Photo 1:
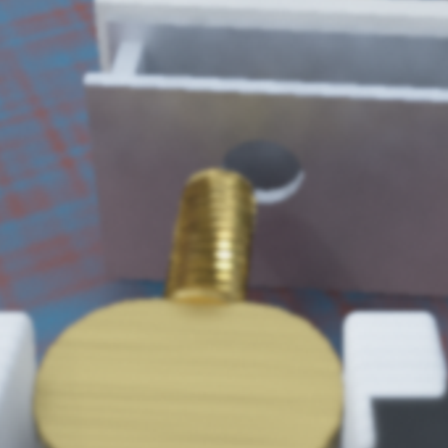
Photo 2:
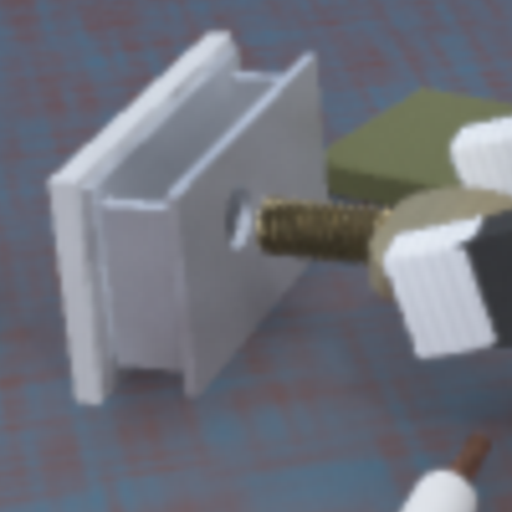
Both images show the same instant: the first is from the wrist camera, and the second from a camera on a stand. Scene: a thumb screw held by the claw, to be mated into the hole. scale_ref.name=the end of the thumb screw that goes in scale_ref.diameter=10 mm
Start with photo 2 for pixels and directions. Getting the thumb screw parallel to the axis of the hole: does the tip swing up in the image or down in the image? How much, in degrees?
Down, 1.4 degrees
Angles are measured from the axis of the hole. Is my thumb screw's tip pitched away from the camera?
No.
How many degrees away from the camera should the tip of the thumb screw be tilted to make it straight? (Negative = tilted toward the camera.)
1.8°
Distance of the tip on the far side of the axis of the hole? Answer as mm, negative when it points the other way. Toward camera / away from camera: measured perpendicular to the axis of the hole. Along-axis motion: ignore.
-5
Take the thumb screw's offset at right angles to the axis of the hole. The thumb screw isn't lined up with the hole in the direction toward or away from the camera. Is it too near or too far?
Too near
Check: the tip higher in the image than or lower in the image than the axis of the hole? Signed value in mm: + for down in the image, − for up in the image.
+1
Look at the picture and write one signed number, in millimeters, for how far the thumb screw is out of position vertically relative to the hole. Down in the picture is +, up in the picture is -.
+1 mm
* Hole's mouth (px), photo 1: (261, 171)
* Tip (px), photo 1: (219, 195)
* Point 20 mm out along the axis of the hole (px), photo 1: (247, 279)
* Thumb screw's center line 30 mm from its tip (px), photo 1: (192, 387)
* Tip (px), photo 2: (265, 224)
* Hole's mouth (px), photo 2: (238, 216)
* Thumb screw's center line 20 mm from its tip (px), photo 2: (381, 237)
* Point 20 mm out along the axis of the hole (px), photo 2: (352, 226)
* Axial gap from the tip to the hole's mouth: 7 mm
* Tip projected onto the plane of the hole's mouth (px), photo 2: (226, 221)
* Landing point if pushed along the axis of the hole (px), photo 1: (225, 162)
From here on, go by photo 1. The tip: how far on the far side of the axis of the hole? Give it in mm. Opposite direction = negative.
-1
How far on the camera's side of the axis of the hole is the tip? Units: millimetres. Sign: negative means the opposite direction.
+1
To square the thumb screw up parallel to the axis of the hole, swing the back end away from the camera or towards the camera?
Towards
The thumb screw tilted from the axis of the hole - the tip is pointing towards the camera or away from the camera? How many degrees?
Towards, 1.9 degrees
